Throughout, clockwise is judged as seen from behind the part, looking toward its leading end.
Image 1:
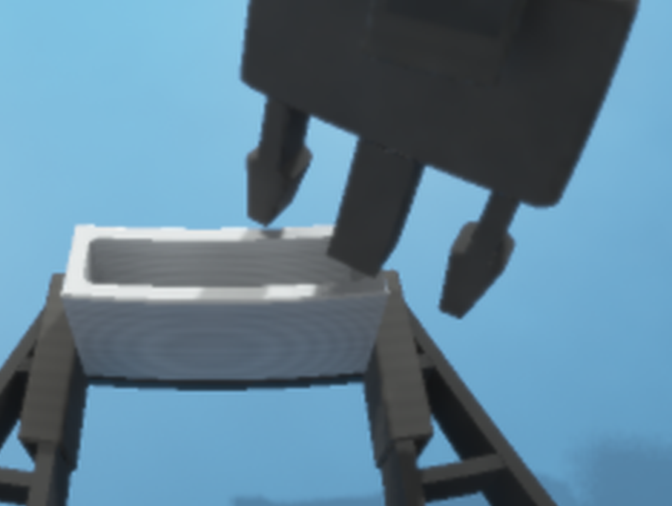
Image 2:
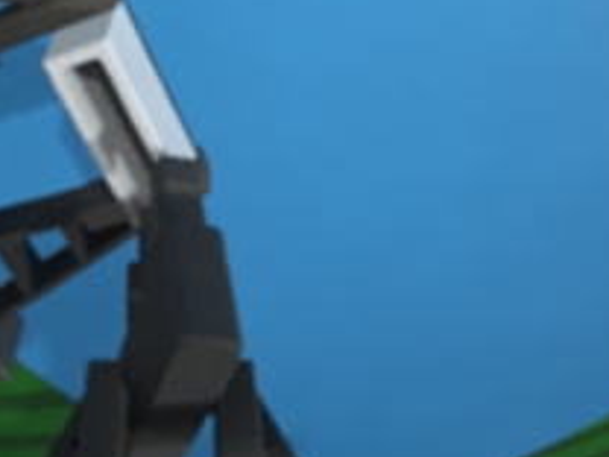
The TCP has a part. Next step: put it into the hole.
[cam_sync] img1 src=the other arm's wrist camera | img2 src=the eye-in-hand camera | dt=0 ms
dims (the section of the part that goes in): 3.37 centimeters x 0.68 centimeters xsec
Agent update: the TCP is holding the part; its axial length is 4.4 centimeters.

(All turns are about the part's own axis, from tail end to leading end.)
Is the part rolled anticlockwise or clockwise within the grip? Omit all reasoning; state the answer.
clockwise
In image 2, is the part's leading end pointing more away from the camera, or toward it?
away
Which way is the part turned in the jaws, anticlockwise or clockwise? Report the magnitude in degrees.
clockwise, 13 degrees
